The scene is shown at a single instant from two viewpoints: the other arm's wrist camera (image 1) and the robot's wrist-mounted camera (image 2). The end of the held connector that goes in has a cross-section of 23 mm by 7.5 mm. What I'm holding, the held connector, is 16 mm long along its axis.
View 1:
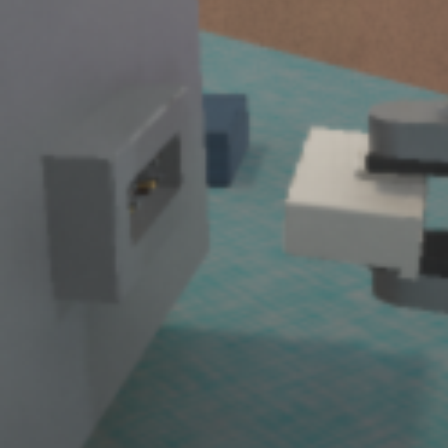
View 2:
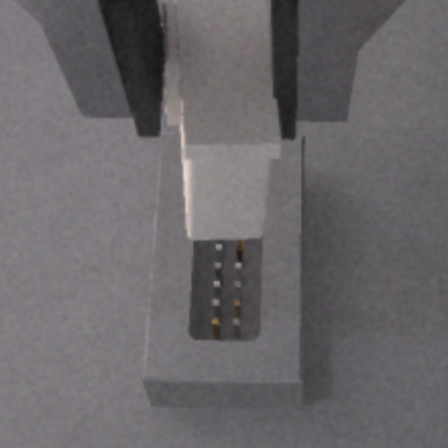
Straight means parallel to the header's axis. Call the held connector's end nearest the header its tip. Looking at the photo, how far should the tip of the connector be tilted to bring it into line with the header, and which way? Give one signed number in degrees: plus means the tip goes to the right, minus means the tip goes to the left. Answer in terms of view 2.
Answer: 6°

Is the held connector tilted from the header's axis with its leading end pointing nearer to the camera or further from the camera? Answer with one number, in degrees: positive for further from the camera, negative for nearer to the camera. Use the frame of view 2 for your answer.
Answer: -2

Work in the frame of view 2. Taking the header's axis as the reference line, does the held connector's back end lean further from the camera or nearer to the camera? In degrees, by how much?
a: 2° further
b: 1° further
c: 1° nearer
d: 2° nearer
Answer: a

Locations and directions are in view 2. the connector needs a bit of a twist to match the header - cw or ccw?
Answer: cw

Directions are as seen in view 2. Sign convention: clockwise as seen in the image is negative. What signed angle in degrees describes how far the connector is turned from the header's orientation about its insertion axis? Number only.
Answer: 6

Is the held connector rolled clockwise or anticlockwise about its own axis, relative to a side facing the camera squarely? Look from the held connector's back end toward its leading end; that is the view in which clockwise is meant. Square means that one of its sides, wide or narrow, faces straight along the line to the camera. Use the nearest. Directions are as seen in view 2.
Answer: anticlockwise

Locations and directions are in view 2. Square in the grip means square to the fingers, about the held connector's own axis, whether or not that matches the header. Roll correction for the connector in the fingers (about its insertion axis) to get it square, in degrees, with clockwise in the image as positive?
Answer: 6°

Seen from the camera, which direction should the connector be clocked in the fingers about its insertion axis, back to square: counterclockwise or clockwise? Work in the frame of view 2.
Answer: clockwise

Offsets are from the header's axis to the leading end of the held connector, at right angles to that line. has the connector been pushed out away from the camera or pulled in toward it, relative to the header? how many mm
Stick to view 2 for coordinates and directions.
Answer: pushed out away from the camera, 1.9 mm

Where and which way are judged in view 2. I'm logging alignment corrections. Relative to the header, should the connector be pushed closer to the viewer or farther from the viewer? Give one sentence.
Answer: It should be pushed closer to the viewer.
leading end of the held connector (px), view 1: (297, 187)
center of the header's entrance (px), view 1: (156, 186)
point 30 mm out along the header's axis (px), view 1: (390, 197)
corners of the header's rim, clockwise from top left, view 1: (179, 129), (182, 186), (131, 249), (127, 185)
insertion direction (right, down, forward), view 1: [-0.94, -0.01, 0.33]
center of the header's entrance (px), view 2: (227, 250)
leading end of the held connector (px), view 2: (218, 145)
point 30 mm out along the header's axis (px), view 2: (209, 83)
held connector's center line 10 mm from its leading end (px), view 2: (221, 77)
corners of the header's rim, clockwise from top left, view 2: (198, 165), (264, 167), (259, 341), (188, 340)
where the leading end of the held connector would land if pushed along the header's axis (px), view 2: (228, 236)
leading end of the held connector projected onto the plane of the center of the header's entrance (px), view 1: (160, 180)

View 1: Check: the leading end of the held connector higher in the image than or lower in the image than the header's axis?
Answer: higher
